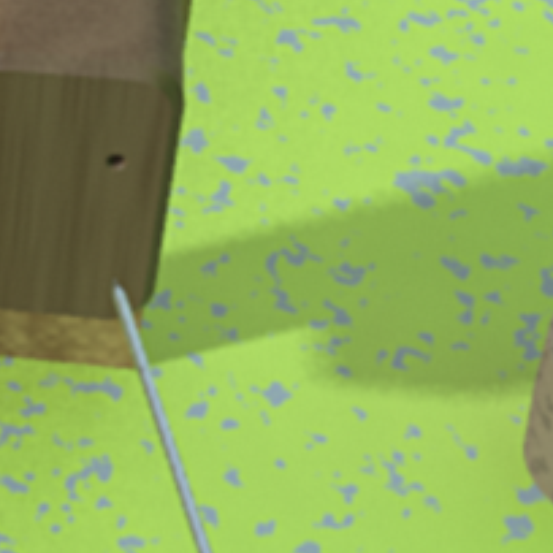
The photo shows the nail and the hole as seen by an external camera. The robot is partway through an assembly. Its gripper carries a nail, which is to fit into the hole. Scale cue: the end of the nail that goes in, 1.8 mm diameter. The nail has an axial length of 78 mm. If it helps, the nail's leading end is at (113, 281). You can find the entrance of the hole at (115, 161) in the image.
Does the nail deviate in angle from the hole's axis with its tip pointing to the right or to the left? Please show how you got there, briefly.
Tip at (113, 281)
30 mm back along its center line: (172, 456)
If it were straight, that would be at (111, 449)
The difference has a component of 61.2 px to the right
At about 7.68 px/mm, that's 61.2 / 7.68 = 8.0 mm
Its back end leans asin(8.0 / 30) = 15° that way, so its tip points to the left
Answer: Left
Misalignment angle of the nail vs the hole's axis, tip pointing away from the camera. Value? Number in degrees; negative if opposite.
-5
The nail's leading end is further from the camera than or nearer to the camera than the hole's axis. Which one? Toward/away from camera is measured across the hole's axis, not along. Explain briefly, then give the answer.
Tip at (113, 281), hole at (115, 161)
Gap along the axis ≈ 22.8 mm
Pushed straight in, it lands at (115, 170)
Its miss has a component of 8.3 px further from the camera
Scale that way ≈ 4.64 px/mm
Offset = 8.3 / 4.64 = 1.8 mm
Answer: Further
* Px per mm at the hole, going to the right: 6.7
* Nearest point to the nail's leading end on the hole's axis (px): (114, 272)
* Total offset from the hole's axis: 1.8 mm
